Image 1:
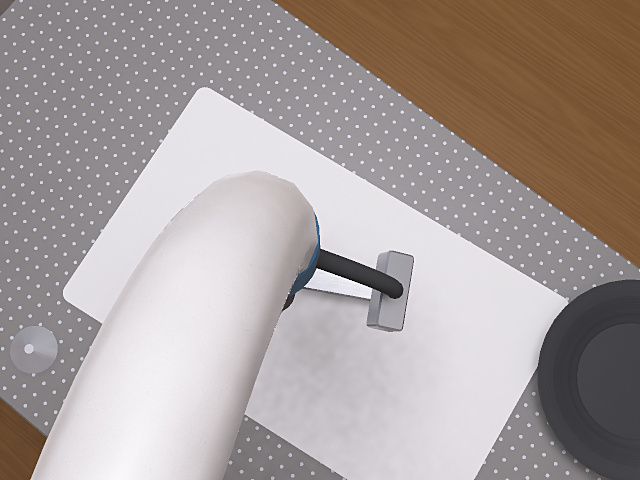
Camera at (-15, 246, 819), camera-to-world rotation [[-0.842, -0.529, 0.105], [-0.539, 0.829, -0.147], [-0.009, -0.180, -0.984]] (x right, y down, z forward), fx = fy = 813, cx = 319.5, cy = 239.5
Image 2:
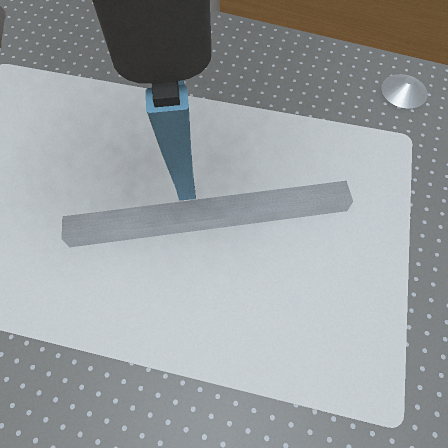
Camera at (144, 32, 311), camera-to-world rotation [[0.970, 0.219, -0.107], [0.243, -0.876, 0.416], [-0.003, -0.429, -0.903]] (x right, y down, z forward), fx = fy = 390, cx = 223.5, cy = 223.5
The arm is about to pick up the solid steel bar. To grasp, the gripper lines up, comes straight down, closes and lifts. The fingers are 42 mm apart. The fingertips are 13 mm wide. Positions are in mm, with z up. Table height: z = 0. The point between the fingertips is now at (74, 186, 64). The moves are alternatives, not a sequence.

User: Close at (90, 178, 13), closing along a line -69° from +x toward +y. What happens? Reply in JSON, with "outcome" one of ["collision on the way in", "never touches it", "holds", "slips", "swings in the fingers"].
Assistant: {"outcome": "holds"}

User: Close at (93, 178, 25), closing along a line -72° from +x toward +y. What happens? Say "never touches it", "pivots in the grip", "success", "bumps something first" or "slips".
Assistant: never touches it

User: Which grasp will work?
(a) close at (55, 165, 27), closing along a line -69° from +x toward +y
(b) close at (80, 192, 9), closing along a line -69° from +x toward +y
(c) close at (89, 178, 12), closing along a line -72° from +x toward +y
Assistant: (c)

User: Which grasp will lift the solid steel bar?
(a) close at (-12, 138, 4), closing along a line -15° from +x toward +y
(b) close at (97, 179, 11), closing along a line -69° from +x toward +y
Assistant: (b)

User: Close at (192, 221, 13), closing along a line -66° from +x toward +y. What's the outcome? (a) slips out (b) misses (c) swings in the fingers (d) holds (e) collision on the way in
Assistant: c

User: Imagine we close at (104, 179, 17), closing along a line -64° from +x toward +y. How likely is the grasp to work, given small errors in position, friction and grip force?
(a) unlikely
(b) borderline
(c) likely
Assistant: b

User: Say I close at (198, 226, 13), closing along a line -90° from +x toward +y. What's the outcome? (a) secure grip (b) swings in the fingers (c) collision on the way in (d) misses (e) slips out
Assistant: b
